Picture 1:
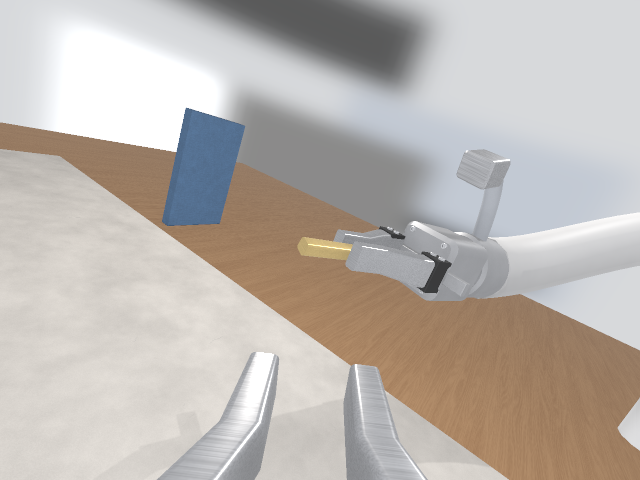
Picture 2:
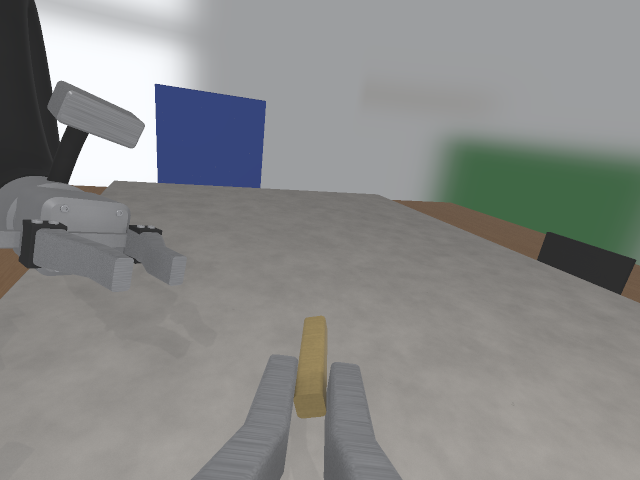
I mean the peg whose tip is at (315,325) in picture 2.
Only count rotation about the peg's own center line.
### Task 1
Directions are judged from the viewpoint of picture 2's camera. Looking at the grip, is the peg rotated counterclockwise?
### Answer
Yes
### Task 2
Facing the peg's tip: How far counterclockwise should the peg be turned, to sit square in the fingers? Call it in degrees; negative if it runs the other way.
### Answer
16
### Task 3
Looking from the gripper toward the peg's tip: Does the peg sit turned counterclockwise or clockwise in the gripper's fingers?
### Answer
Counterclockwise
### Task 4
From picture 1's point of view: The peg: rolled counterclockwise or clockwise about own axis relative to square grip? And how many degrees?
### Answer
16° clockwise
